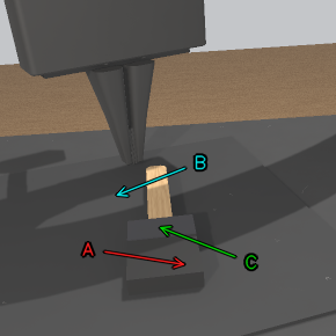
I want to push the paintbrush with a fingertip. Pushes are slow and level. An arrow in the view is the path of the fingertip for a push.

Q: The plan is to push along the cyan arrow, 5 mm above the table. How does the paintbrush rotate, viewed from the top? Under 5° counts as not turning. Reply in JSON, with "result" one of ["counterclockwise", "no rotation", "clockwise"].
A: {"result": "counterclockwise"}
